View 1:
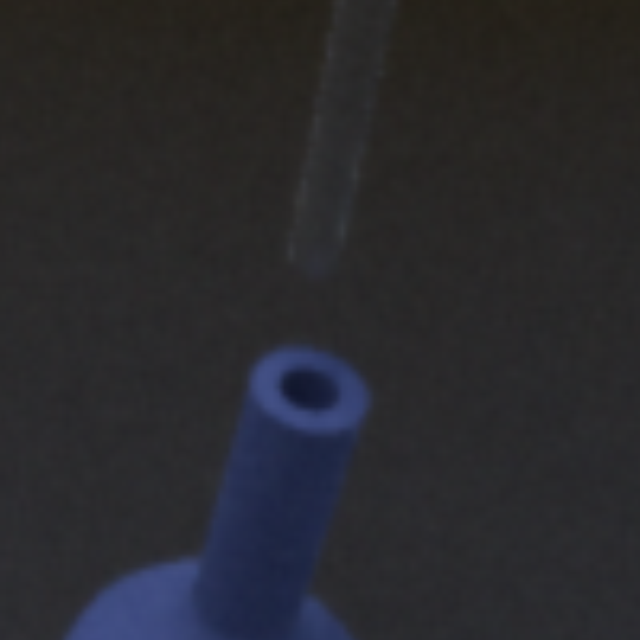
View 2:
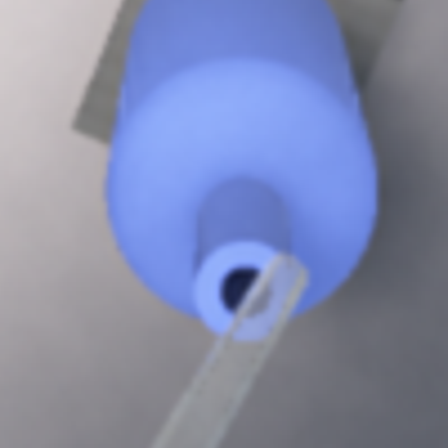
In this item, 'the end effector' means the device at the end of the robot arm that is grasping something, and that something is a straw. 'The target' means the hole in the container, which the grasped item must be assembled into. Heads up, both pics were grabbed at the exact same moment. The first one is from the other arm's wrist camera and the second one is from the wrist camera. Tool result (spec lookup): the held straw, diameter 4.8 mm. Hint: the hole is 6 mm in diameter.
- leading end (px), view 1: x=313, y=258
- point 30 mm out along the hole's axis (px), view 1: x=382, y=146
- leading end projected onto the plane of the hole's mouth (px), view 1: x=288, y=343
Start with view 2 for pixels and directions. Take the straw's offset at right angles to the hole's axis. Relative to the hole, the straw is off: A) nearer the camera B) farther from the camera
A
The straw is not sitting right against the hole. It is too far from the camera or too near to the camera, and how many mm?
Too near to the camera, by 5 mm.
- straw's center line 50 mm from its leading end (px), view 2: x=193, y=433
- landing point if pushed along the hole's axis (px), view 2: x=282, y=249
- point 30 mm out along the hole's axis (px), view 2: x=248, y=373
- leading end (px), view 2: x=285, y=275
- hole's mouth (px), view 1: x=309, y=389
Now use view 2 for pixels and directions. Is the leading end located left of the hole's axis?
no
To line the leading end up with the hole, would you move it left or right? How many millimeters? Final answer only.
left, 4 mm
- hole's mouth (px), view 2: x=245, y=291
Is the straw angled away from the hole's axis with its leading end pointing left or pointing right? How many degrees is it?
right, 11°
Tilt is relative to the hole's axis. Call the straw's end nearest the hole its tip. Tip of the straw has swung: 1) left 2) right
2
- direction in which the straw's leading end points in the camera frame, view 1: [-0.07, 0.66, 0.75]
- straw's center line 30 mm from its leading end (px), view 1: x=359, y=34
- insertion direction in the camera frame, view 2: [-0.04, -0.44, 0.90]
